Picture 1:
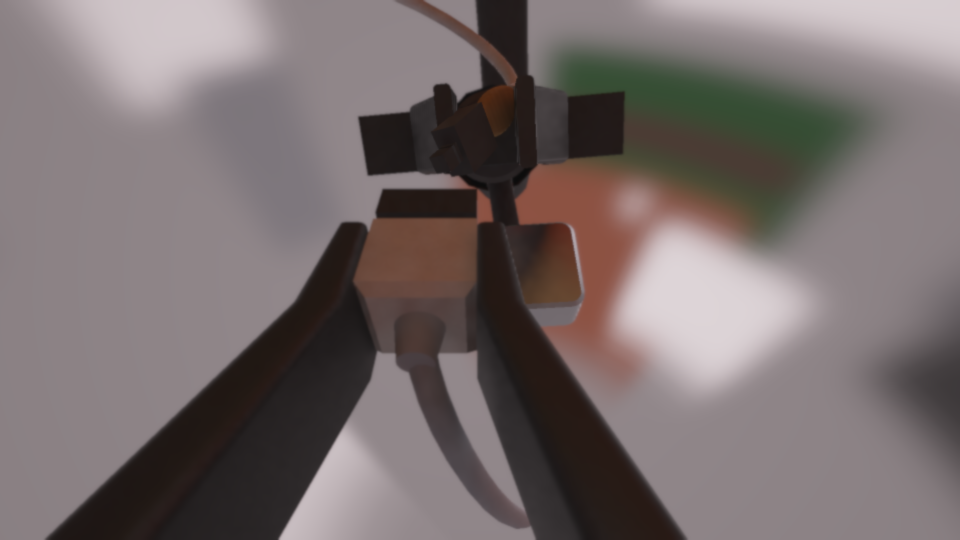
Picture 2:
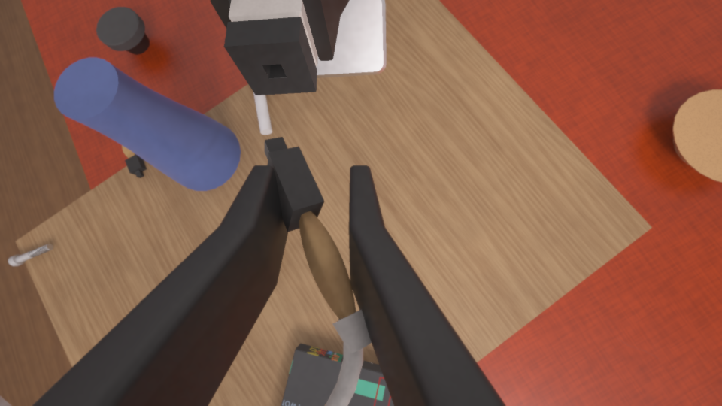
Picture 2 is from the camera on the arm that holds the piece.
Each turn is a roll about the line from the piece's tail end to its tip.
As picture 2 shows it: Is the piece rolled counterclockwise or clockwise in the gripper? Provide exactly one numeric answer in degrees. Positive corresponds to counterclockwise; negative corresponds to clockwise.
-18
